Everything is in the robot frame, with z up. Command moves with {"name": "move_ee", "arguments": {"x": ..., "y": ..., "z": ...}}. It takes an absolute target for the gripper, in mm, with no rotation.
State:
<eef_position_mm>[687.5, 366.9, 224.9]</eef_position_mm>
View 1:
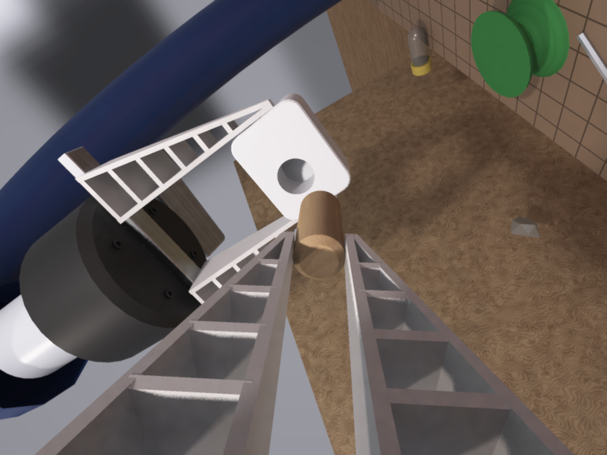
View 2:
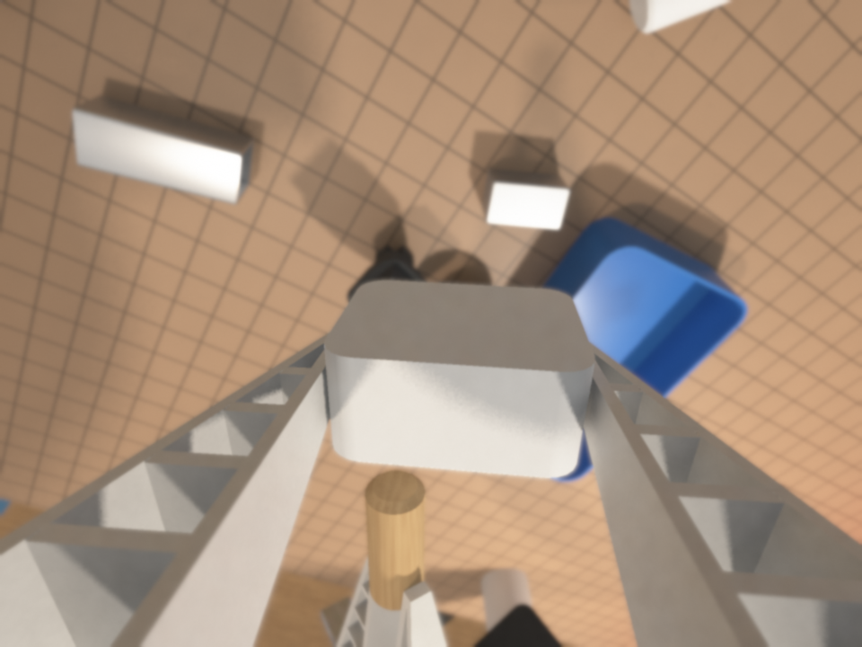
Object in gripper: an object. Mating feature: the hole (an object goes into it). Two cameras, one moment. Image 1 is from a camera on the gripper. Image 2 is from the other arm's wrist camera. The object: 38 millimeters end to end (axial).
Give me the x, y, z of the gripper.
[687.5, 366.9, 224.9]
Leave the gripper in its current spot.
{"name": "move_ee", "arguments": {"x": 687.5, "y": 366.9, "z": 224.9}}
